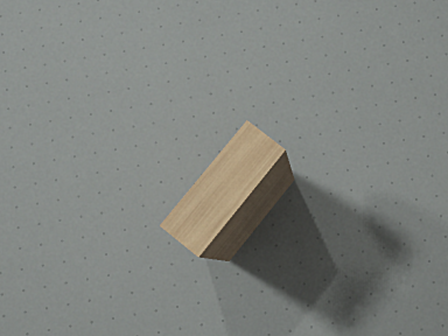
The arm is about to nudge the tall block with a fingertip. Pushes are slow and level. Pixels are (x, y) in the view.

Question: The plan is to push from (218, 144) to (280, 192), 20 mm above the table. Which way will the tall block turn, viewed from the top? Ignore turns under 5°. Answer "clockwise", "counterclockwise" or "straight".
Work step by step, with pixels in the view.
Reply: In the view, it goes mostly right.
The center of mass is at (237, 199). Projected to the push's height, it's at (242, 203).
The push's line passes above the center of mass.
Pushing right, above the center of mass, turns it clockwise.
Answer: clockwise
